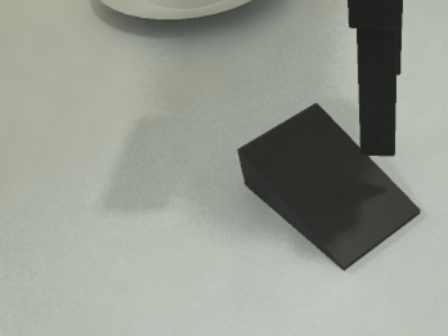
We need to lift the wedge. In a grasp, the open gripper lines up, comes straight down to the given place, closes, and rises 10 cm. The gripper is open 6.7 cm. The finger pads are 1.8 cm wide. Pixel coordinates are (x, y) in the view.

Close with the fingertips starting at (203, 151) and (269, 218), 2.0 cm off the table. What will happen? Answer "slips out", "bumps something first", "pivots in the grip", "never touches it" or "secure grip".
never touches it
